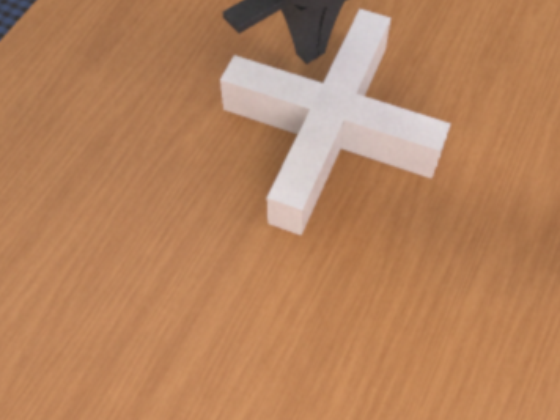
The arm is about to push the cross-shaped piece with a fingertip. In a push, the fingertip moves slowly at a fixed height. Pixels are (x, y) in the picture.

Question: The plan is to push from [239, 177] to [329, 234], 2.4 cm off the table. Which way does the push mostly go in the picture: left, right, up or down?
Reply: right

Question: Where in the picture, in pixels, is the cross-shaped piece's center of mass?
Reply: [332, 116]

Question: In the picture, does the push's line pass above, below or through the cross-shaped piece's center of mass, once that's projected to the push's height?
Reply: Below it

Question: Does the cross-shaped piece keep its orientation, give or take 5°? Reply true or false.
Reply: false
